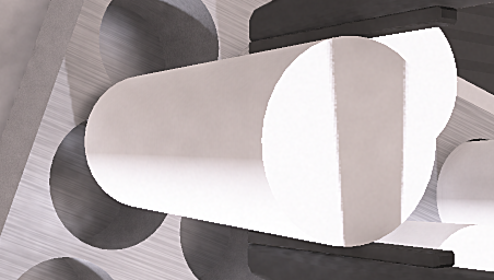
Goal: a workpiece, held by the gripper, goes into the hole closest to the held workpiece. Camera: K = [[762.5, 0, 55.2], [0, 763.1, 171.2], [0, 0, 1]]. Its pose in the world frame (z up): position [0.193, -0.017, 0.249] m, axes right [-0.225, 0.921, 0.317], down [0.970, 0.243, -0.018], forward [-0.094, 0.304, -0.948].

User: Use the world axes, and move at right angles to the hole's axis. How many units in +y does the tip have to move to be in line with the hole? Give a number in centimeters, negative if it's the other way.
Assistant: -0.38
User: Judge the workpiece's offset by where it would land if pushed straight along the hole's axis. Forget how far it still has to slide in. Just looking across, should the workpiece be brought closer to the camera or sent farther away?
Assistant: closer
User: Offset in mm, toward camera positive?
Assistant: -6.8 mm
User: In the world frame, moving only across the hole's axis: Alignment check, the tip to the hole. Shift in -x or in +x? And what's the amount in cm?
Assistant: +x, 1.00 cm
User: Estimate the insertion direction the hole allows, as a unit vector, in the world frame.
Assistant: [0.00, 0.00, -1.00]
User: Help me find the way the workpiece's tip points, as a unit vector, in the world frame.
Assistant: [-0.05, -0.01, -1.00]
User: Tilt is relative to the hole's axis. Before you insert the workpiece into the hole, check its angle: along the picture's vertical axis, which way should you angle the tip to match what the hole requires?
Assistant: Down
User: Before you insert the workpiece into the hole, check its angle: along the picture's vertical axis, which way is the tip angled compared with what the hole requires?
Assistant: Up
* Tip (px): [146, 141]
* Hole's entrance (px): [113, 181]
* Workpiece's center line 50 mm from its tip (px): [281, 141]
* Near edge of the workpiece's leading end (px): [84, 145]
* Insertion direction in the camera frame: [-0.32, 0.02, 0.95]
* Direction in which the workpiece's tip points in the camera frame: [-0.32, -0.04, 0.95]
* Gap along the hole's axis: 0.39 cm
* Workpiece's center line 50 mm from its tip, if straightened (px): [282, 124]
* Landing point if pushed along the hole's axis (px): [138, 142]
